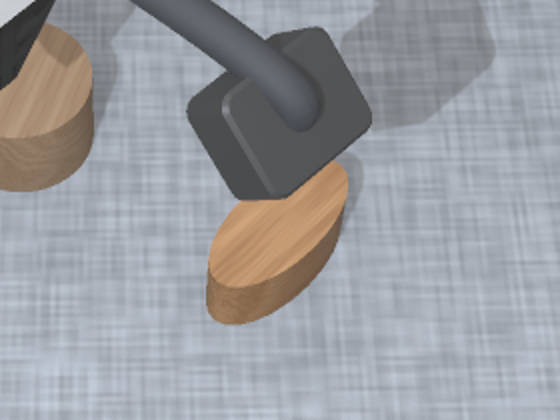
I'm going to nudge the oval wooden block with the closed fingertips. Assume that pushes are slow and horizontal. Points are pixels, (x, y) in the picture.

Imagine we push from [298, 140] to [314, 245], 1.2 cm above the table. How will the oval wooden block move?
It slides, and turns clockwise by about 30° (seen from above).
